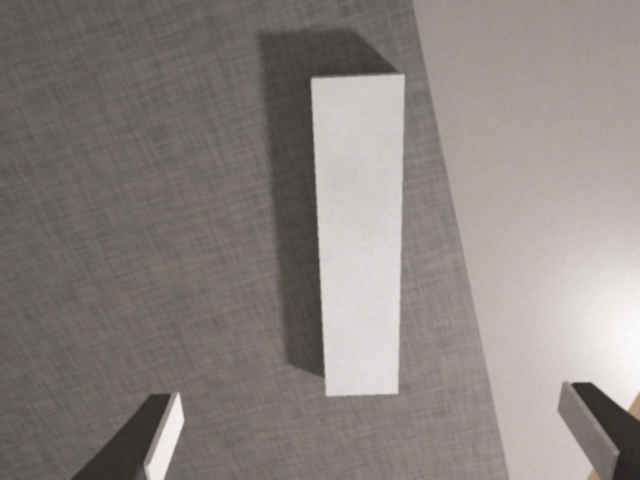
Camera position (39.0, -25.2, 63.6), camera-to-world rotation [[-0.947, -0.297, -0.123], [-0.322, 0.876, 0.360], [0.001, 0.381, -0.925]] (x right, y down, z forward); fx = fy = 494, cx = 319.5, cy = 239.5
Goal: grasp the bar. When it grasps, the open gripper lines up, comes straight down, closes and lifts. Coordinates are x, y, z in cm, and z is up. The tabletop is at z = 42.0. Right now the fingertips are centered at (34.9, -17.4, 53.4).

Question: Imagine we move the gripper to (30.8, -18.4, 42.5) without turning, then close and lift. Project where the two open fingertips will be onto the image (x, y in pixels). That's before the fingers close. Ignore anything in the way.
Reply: (333, 251) and (544, 245)

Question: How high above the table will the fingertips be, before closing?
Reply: 0.5 cm

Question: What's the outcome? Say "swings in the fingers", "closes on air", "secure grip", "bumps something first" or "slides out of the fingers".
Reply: bumps something first

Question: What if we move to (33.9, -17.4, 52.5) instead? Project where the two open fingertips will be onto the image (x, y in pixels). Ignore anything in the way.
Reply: (226, 393) and (579, 383)

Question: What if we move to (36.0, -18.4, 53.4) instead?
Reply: (147, 364) and (540, 353)
